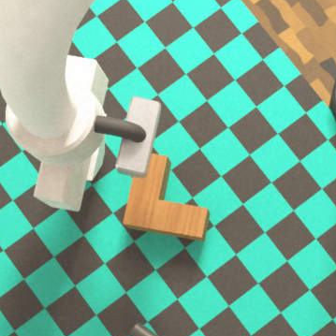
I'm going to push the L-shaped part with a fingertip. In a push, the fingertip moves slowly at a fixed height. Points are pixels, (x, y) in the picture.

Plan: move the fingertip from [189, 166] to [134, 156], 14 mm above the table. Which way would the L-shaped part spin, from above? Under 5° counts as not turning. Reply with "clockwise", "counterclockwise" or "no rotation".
counterclockwise
